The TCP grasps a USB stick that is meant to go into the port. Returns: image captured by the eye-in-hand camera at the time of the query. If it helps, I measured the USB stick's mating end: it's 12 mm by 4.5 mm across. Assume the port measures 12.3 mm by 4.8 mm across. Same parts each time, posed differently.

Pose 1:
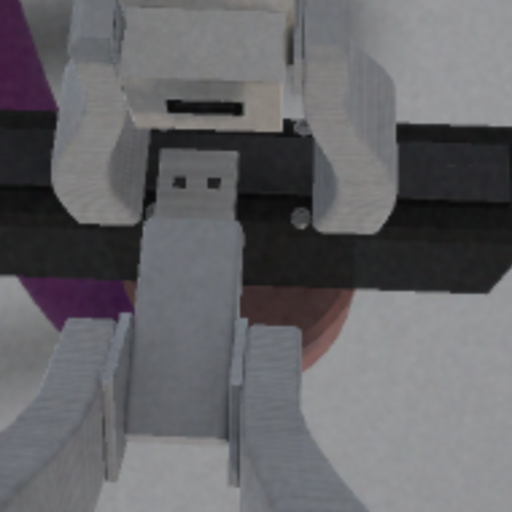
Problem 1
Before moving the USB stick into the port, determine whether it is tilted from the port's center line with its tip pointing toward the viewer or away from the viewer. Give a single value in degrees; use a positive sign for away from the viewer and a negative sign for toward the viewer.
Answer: 0.0
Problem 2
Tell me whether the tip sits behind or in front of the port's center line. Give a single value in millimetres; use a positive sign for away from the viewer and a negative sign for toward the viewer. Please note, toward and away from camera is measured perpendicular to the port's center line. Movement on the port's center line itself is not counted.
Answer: 0.0
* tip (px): (200, 154)
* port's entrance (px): (204, 107)
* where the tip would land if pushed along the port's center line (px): (204, 107)

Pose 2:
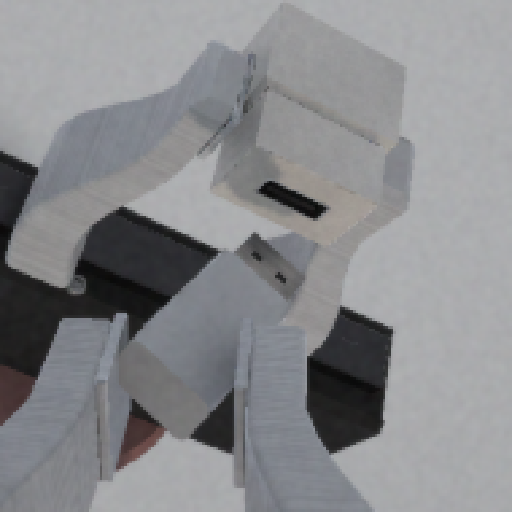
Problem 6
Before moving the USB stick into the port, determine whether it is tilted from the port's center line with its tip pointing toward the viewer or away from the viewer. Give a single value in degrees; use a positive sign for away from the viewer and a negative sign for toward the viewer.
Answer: 29.4
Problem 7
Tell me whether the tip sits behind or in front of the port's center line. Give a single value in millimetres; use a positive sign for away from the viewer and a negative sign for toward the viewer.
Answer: 4.2
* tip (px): (273, 262)
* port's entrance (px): (292, 199)
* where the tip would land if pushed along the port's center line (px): (283, 212)

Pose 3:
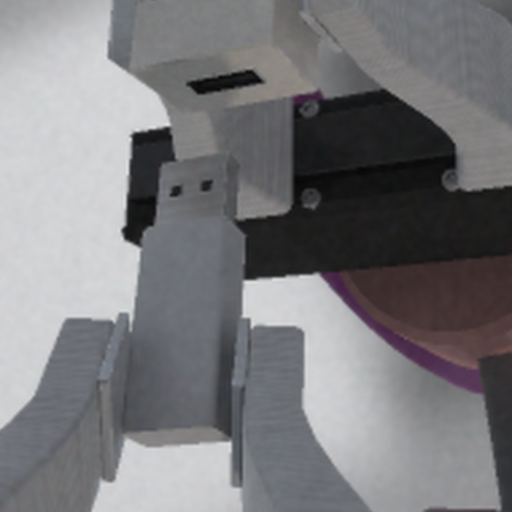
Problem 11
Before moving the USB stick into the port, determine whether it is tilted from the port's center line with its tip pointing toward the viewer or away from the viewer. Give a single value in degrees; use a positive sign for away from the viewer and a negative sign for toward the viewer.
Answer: 6.8
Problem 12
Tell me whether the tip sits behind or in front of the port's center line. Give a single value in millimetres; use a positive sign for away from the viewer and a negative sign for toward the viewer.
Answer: 5.0
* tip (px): (200, 163)
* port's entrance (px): (224, 82)
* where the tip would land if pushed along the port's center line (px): (205, 94)

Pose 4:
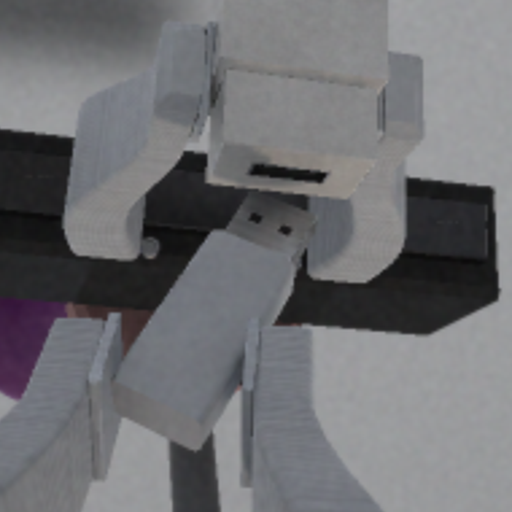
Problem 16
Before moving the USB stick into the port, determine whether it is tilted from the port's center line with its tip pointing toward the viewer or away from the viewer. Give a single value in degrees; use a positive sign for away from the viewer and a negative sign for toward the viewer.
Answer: 24.3
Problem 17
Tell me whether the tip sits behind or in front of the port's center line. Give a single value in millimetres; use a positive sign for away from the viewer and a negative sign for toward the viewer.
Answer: 4.3
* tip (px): (283, 210)
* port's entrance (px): (288, 173)
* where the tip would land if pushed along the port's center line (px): (284, 183)

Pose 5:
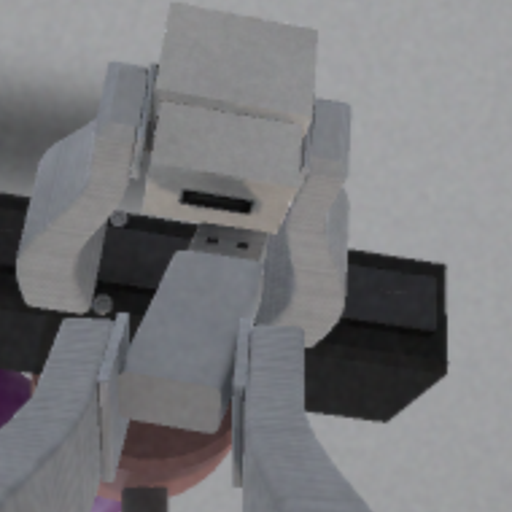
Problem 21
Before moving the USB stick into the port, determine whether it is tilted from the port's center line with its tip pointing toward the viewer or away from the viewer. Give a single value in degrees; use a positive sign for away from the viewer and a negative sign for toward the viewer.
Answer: 30.6
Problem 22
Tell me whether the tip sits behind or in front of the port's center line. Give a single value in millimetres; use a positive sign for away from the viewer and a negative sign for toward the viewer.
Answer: 1.8
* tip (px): (233, 237)
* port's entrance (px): (216, 201)
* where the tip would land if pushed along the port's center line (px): (236, 209)

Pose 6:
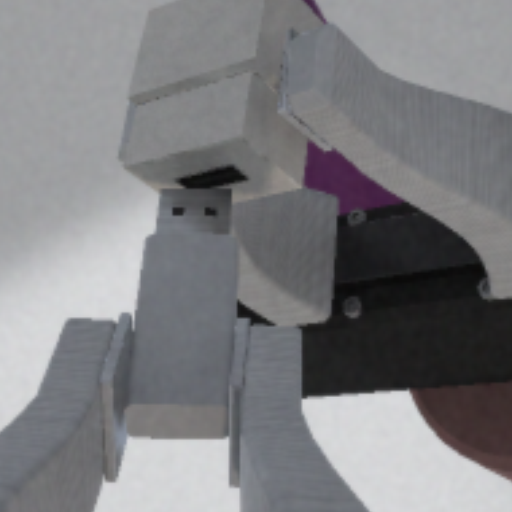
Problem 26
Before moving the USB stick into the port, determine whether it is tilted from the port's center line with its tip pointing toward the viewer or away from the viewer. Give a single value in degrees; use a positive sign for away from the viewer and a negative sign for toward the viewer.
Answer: 18.5
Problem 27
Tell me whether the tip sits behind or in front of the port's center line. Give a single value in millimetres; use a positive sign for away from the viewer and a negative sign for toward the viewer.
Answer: 1.7
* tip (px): (196, 197)
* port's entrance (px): (211, 179)
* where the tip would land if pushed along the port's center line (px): (199, 181)

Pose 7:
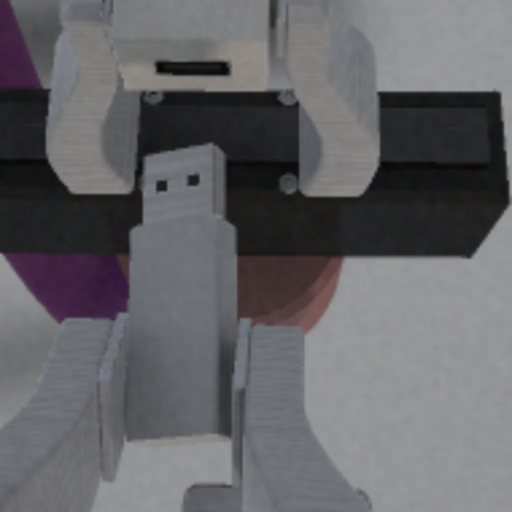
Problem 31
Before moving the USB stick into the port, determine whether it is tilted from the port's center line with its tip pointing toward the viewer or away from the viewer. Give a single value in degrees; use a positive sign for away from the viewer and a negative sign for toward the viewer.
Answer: 0.0
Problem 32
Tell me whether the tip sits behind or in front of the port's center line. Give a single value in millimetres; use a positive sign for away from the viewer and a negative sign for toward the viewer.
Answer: -4.1
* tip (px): (184, 154)
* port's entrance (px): (192, 68)
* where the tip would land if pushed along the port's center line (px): (190, 55)

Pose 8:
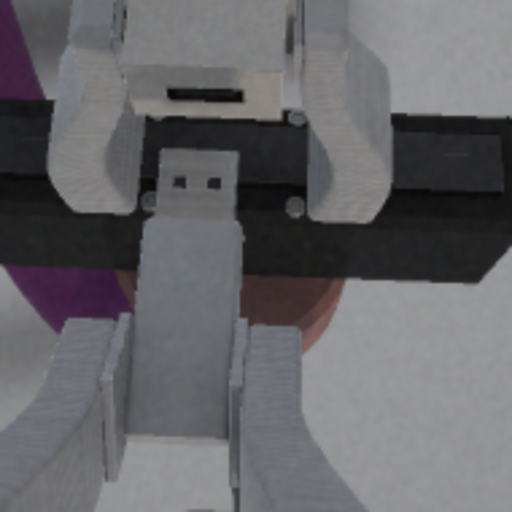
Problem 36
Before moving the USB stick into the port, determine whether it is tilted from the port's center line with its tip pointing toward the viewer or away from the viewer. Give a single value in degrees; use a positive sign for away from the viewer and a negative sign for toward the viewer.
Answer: 0.3
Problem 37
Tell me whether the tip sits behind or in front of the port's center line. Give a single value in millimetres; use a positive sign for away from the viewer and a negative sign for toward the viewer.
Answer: 0.0
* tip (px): (200, 154)
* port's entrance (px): (204, 94)
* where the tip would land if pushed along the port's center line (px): (205, 94)
